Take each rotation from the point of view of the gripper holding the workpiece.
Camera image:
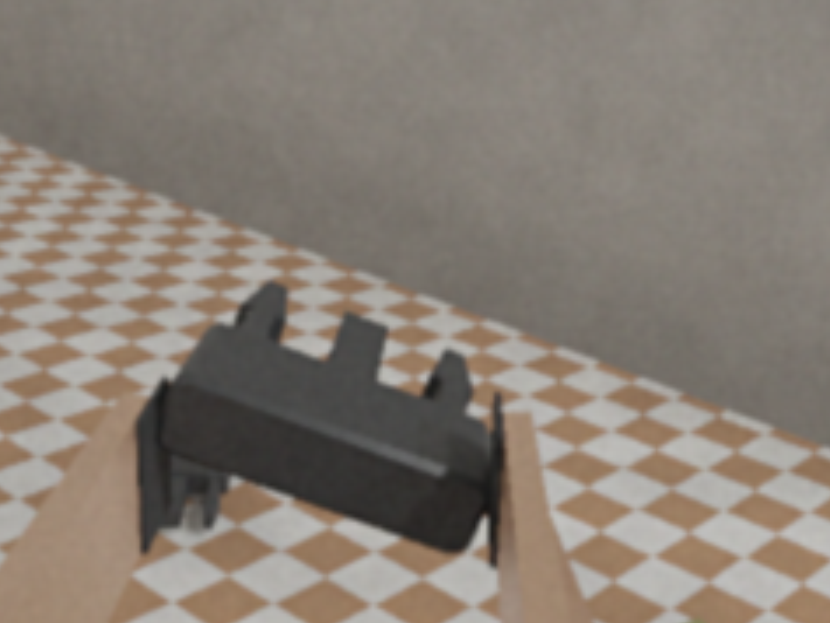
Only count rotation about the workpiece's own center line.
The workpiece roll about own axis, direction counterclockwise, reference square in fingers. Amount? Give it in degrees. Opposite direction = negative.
-19
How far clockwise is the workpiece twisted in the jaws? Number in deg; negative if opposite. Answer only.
19
